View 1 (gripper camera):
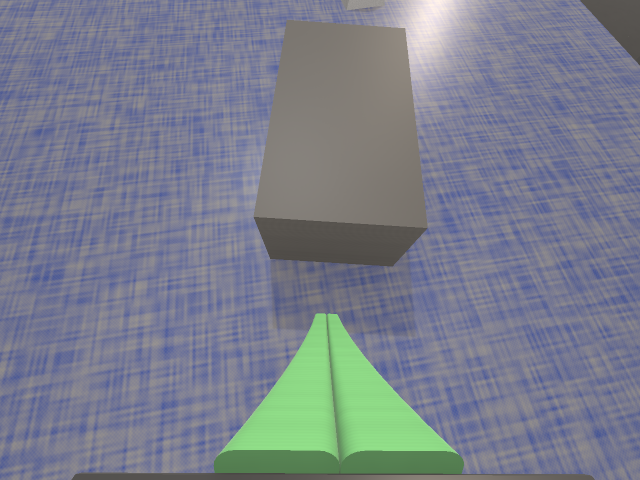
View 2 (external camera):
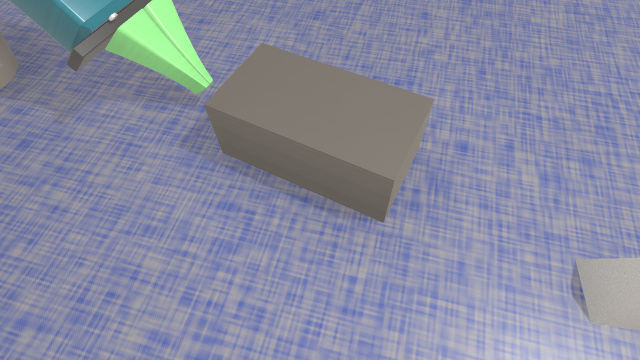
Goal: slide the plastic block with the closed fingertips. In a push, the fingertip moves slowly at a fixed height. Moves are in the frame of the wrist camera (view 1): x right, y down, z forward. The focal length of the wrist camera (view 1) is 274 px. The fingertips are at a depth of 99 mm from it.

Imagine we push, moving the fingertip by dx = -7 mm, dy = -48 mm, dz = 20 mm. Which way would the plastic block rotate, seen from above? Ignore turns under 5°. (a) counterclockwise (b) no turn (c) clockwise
c
